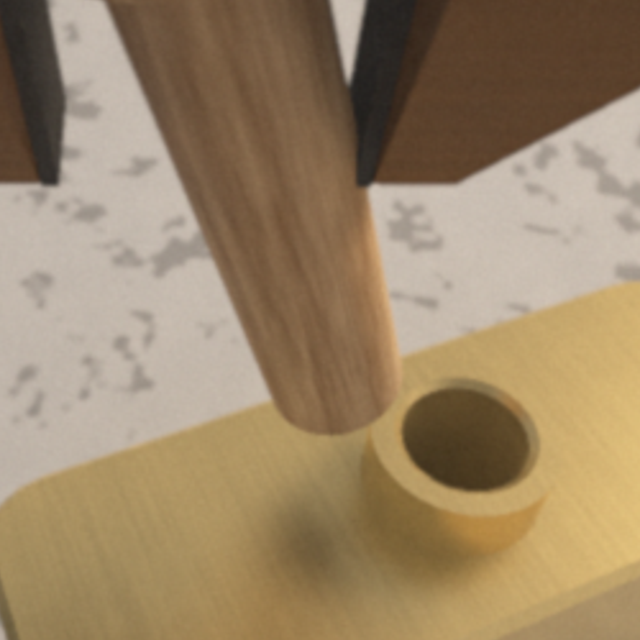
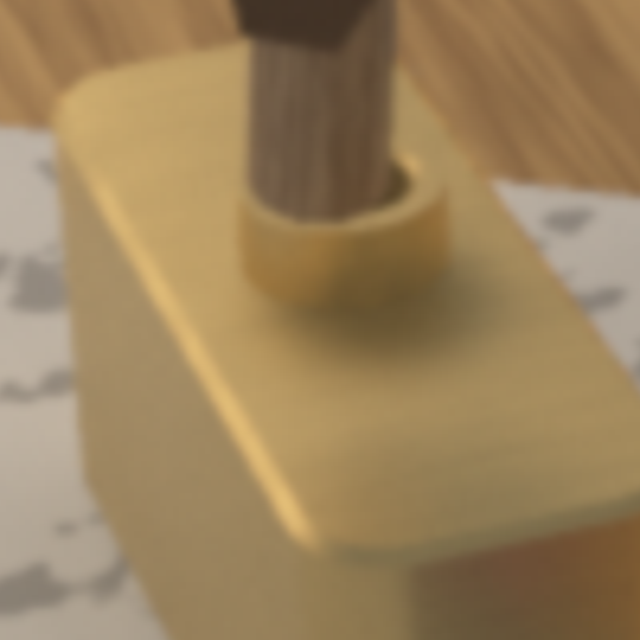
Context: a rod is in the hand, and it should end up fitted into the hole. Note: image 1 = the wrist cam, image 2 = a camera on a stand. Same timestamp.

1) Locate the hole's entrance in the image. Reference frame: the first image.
(466, 433)
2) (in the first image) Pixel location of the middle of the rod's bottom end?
(336, 382)
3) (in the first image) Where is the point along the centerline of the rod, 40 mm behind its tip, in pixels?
(242, 73)
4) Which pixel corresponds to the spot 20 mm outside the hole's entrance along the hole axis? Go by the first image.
(512, 307)
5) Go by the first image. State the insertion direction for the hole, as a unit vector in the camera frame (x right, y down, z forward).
[-0.02, 0.63, 0.78]
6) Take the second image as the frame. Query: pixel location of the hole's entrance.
(340, 177)
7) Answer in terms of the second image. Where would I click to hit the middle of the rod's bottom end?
(317, 181)
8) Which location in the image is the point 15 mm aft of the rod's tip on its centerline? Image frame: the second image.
(321, 68)
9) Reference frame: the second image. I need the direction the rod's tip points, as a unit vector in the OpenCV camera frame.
[-0.03, 0.73, 0.69]
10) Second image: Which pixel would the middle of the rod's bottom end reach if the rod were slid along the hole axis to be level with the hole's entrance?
(322, 255)
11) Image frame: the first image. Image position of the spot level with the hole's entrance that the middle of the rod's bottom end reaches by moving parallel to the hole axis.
(328, 429)
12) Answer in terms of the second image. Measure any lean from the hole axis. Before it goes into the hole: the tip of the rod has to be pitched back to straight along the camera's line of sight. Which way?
Toward the lens
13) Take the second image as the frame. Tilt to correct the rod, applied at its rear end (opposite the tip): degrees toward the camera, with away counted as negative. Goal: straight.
-16°
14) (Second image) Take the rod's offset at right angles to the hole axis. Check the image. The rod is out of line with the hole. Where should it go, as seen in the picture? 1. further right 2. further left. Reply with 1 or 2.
1
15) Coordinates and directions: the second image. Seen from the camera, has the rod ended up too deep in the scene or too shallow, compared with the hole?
Too shallow
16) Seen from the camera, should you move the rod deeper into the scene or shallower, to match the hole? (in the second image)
Deeper
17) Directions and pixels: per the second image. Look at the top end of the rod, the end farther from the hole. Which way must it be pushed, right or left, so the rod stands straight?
Left
